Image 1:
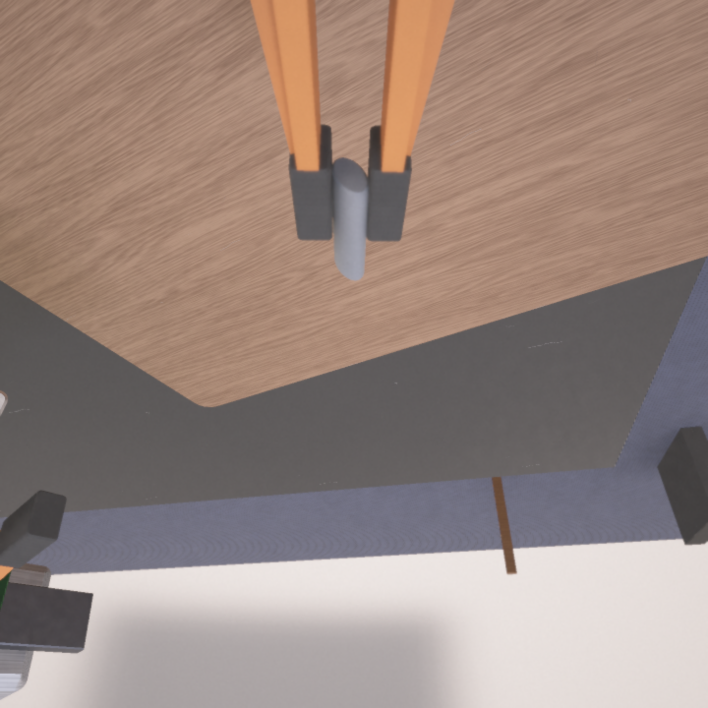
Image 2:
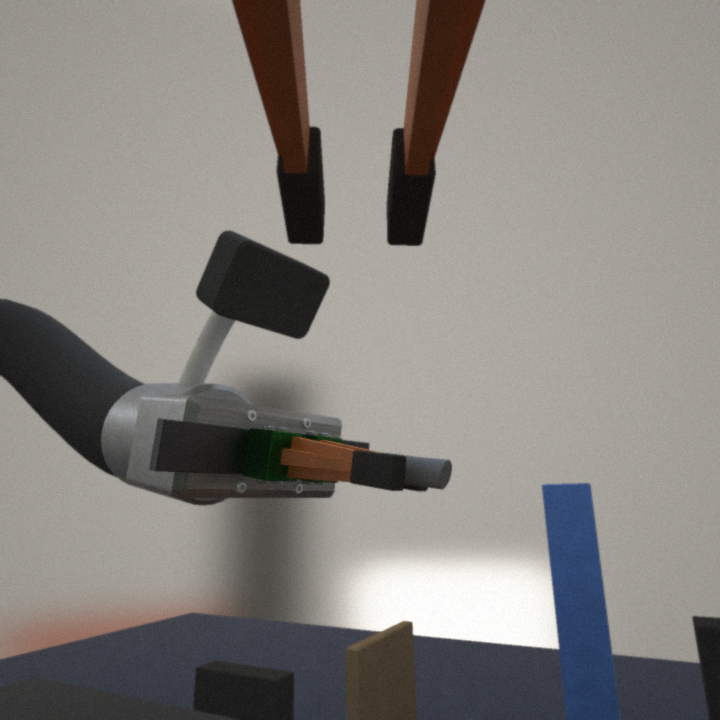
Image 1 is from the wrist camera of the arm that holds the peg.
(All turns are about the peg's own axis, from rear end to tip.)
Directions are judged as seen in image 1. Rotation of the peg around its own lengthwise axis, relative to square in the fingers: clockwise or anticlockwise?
Anticlockwise

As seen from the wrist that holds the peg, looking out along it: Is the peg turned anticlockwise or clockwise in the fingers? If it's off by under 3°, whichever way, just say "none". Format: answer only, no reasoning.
Anticlockwise

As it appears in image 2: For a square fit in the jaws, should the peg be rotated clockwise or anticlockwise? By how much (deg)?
Anticlockwise, 25°

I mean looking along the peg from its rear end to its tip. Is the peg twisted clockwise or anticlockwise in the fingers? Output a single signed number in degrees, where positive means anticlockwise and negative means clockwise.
25
